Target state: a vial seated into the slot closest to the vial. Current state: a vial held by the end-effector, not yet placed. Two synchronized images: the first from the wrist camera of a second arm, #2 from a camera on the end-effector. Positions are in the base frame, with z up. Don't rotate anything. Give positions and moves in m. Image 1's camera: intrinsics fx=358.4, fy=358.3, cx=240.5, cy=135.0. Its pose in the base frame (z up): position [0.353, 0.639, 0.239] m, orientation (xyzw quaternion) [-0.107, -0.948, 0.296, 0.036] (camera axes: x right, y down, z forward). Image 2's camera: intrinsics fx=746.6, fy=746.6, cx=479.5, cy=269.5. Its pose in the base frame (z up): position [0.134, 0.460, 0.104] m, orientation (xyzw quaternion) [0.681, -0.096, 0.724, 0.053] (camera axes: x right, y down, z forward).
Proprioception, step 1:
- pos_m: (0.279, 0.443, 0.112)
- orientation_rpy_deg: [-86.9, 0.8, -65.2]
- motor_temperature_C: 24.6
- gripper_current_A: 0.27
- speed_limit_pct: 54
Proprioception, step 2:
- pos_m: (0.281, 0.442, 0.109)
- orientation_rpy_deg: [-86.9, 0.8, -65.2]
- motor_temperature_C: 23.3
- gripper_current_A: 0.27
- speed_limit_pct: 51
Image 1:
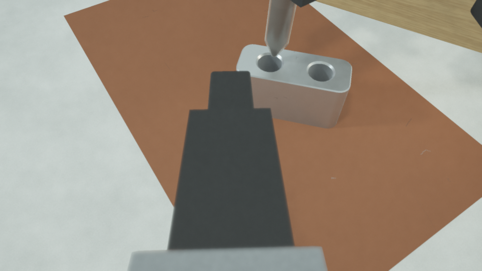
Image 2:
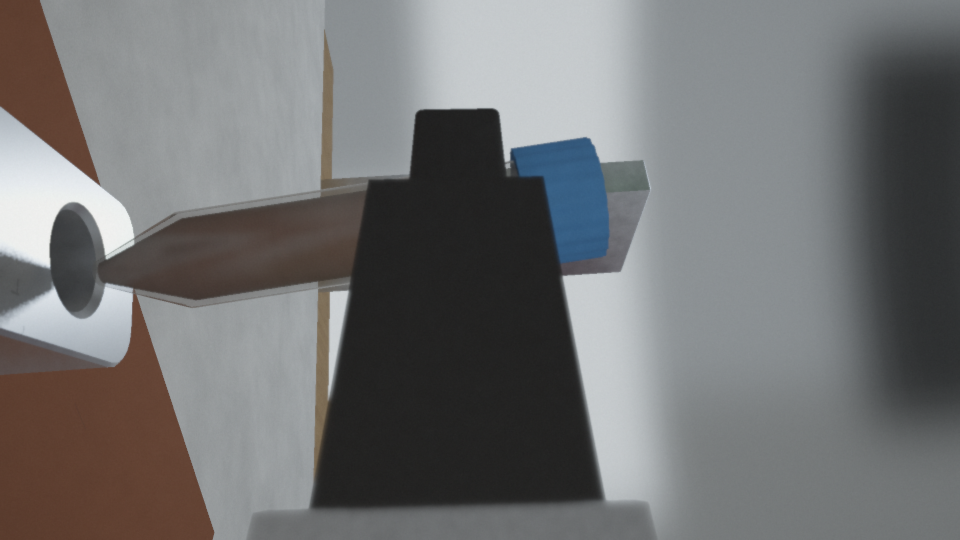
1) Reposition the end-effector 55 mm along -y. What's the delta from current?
(0.000, -0.055, 0.000)

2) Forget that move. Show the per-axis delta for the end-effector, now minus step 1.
(0.002, -0.001, -0.003)

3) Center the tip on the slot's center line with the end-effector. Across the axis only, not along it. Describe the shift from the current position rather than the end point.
(0.004, 0.002, 0.000)
